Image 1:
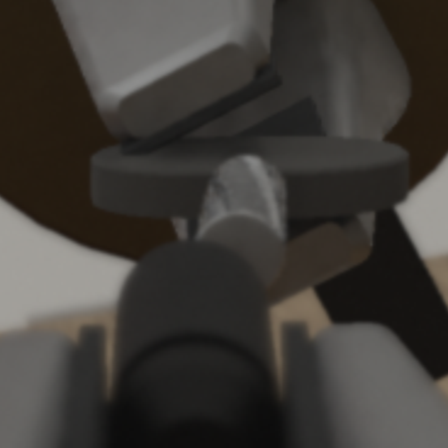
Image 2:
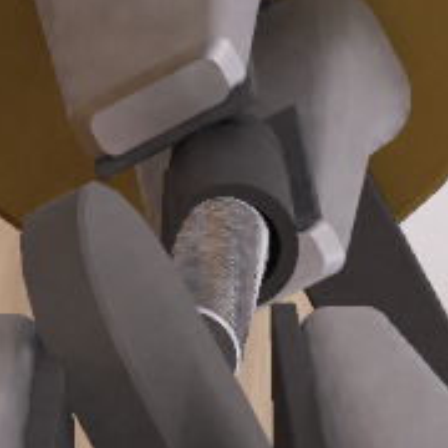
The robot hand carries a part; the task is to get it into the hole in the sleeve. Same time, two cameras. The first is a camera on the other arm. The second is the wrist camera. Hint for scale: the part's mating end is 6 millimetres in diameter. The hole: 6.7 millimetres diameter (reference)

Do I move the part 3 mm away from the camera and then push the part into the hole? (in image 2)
No. Tilt the part's back end 6 degrees right, pivoting on its tip. Then make that move, and push it straight in.

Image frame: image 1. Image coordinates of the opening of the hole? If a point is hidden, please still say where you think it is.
[192, 312]

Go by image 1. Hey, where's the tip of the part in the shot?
[239, 255]

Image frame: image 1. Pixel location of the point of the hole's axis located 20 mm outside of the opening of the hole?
[190, 220]

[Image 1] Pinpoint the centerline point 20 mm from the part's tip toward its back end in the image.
[245, 200]

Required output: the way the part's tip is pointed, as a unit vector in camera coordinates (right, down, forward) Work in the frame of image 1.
[-0.11, 0.11, -0.99]

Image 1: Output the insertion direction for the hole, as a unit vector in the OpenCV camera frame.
[-0.05, 0.20, -0.98]

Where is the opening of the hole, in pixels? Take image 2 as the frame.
[232, 247]

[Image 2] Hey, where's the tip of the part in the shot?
[225, 239]

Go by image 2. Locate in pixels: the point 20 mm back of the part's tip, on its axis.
[193, 340]

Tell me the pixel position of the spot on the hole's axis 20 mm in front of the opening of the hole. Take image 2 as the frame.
[238, 344]

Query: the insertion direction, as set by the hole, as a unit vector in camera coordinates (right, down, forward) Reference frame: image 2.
[0.06, -0.17, 0.98]

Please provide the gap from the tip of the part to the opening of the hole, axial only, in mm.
8 mm

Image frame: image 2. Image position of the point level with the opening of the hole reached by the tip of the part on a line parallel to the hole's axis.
[223, 203]

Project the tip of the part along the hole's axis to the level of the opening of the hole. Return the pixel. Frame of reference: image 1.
[243, 296]

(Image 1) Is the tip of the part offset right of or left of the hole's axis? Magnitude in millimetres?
Right, 3 mm

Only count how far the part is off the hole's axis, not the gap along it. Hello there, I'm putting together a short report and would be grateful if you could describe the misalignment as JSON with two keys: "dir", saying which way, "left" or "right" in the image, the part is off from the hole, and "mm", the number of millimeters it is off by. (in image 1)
{"dir": "right", "mm": 3}
